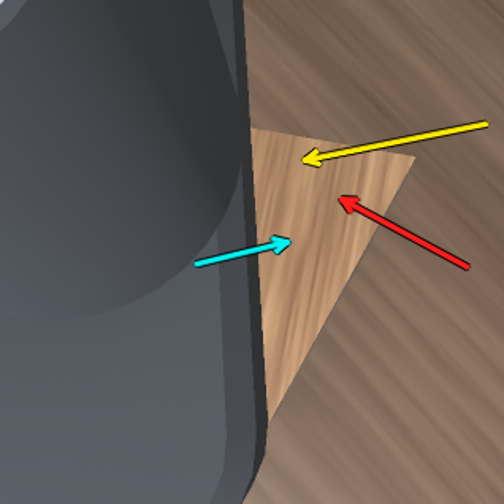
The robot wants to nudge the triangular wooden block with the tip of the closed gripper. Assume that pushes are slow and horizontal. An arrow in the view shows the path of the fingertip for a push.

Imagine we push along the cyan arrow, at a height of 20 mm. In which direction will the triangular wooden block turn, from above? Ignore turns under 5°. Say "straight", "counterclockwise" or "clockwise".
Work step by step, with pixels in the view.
The push goes from (196, 264) to (287, 242).
In the view, it goes mostly right.
The center of mass is at (307, 239).
The push's line passes through the center of mass.
Pushing right, through the center of mass, slides it with almost no turn.
Answer: straight
